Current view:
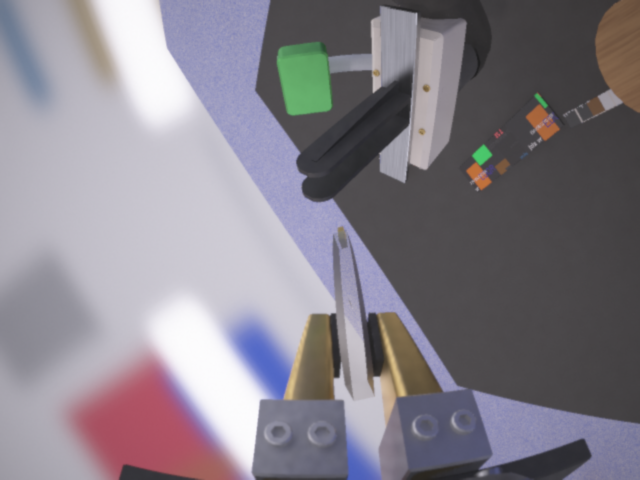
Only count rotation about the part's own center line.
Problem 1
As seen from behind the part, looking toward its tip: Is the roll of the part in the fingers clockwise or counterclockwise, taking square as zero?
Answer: counterclockwise
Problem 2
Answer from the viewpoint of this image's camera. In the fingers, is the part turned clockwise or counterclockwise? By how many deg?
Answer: counterclockwise, 20°
